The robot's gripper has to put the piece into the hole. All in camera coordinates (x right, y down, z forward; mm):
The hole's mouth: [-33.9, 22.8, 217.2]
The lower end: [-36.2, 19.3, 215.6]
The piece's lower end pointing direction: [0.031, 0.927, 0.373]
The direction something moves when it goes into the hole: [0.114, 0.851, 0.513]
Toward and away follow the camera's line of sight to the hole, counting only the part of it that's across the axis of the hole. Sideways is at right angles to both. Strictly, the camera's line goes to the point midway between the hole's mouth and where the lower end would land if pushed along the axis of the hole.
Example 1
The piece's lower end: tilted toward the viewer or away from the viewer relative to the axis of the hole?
toward

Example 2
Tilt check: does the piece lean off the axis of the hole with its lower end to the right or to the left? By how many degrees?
left, 7°

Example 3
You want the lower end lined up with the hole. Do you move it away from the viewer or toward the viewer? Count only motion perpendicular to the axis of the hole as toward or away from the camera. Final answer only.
toward

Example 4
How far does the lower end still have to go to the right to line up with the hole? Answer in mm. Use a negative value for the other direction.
1.6
